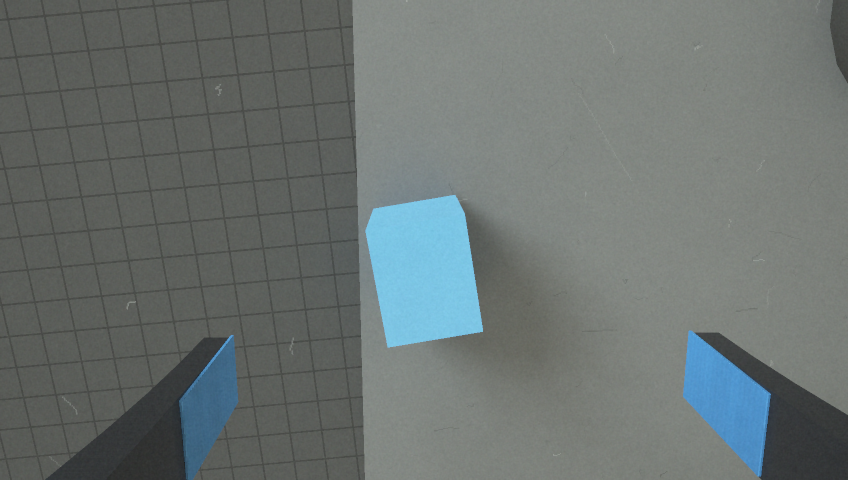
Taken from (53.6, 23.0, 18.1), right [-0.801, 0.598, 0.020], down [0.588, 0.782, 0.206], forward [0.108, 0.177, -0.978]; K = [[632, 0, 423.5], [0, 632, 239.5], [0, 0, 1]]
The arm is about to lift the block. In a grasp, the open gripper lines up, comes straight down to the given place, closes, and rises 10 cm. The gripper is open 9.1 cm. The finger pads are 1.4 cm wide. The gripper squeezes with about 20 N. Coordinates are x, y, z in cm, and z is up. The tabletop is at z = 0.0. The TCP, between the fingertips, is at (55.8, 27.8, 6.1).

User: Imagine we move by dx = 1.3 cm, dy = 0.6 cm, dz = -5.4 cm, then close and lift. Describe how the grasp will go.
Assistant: A finger catches its edge, and pushes it aside.
